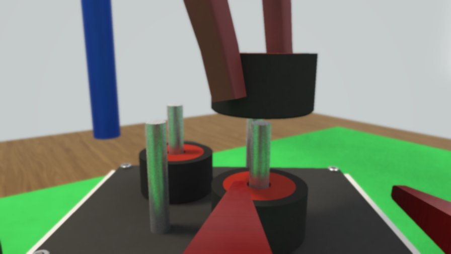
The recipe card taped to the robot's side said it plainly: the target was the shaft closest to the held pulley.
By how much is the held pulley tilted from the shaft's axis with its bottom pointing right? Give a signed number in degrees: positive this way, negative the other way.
0
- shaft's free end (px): [260, 123]
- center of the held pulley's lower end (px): [261, 109]
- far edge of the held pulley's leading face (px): [261, 101]
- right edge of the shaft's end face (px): [271, 123]
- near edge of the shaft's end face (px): [260, 125]
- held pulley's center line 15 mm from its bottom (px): [262, 70]
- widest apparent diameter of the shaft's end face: 21 px
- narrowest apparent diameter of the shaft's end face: 4 px
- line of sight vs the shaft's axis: 78°
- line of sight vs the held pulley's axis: 80°
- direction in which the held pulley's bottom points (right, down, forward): [0.00, 0.97, 0.23]
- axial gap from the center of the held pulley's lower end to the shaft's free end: 5 mm
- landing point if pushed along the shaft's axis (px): [261, 123]
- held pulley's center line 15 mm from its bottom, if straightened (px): [262, 70]
